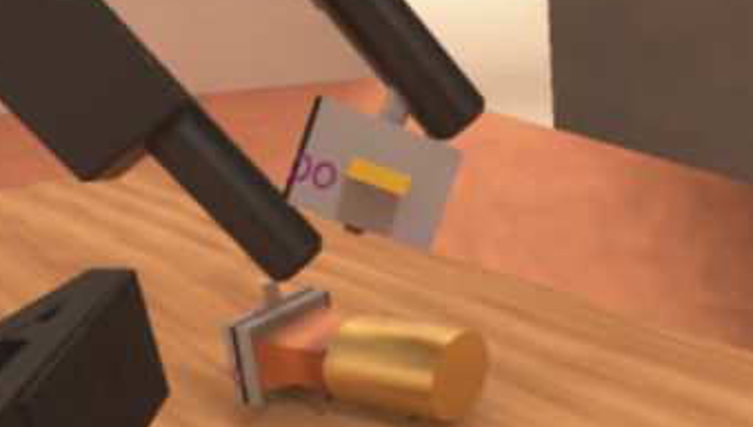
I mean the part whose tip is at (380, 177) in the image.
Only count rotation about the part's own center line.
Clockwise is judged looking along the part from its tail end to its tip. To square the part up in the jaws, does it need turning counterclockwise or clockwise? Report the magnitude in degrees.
30 degrees counterclockwise

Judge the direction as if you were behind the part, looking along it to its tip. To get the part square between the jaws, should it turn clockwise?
No

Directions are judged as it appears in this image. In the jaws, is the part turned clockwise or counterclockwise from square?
Counterclockwise

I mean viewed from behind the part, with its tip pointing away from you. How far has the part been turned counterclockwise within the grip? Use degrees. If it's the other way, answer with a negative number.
-30
